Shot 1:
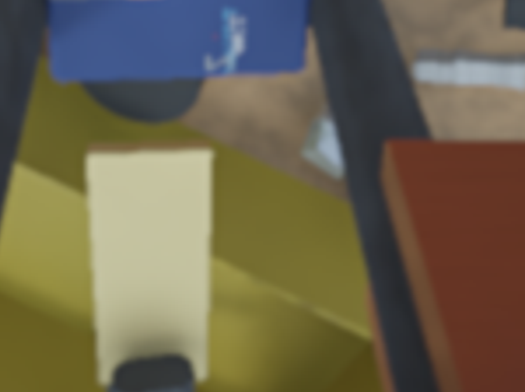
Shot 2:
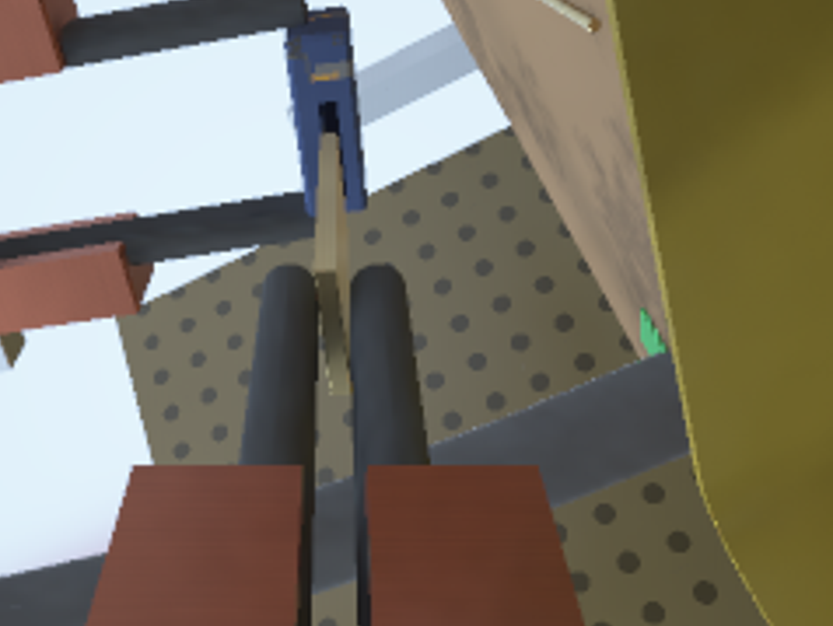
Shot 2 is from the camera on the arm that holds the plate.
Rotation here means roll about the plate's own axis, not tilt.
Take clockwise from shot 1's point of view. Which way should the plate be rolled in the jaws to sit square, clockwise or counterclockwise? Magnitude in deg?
Counterclockwise, 6°

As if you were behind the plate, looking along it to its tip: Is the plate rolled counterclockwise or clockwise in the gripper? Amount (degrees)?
Counterclockwise, 6°

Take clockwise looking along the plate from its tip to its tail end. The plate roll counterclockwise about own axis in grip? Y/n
No
